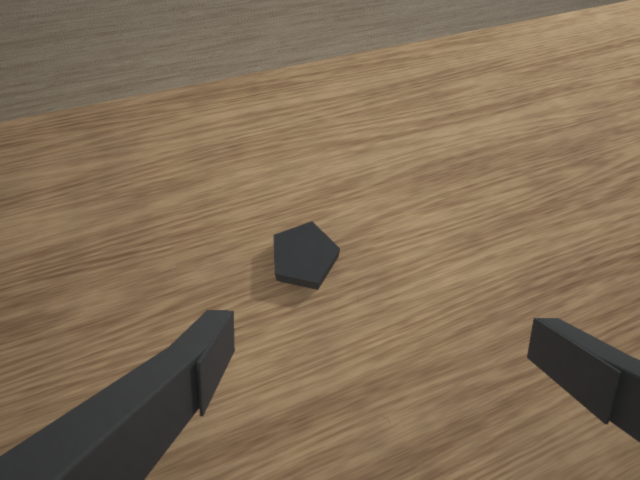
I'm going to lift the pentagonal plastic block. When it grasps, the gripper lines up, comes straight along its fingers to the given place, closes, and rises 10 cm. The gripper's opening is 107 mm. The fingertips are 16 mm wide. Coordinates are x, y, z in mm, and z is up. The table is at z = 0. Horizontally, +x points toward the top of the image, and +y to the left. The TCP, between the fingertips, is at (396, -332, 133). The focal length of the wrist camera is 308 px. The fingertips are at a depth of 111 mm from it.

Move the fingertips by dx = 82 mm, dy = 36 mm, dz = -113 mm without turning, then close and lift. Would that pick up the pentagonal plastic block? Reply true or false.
false

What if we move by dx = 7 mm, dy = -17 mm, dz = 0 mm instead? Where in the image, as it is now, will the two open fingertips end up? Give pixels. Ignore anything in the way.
(282, 312) and (567, 319)

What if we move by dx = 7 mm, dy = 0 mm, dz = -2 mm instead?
(238, 313) and (521, 320)

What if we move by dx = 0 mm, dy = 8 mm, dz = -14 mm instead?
(220, 338) and (487, 344)
